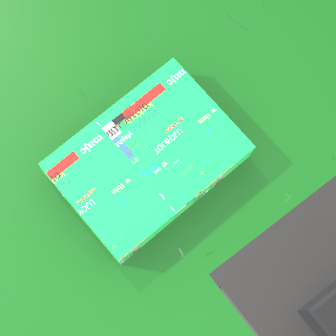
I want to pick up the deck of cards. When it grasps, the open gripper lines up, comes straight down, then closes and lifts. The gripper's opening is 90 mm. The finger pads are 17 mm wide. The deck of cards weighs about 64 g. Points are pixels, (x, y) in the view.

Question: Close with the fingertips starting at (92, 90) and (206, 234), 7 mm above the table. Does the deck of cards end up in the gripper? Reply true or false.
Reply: true
